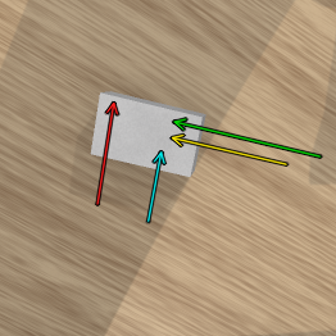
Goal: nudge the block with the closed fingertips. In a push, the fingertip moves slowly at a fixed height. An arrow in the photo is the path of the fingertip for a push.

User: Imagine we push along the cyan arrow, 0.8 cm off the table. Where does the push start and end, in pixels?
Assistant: From [148, 221] to [161, 152]

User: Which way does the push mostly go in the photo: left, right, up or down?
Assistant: up

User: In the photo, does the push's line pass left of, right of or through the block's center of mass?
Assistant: Right of it

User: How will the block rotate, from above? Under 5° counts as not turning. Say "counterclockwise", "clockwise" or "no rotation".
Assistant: counterclockwise
